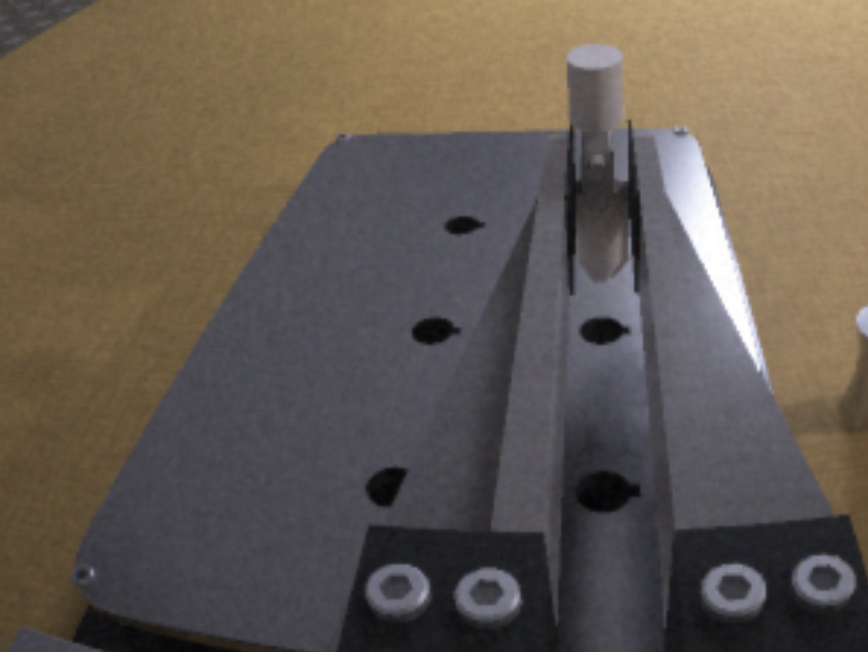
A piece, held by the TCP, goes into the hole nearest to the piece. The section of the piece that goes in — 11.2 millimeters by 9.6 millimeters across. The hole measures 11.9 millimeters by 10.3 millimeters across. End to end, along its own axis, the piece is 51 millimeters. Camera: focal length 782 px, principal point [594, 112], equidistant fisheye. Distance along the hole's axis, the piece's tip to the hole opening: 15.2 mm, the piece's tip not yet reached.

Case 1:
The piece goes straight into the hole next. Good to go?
Yes. It's lined up and straight, so slide it straight in.
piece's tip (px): [600, 277]
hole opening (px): [601, 330]
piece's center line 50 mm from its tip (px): [594, 61]
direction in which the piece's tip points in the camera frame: [0.02, 0.92, 0.39]
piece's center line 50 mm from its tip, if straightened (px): [594, 61]
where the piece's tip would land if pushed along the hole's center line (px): [601, 330]
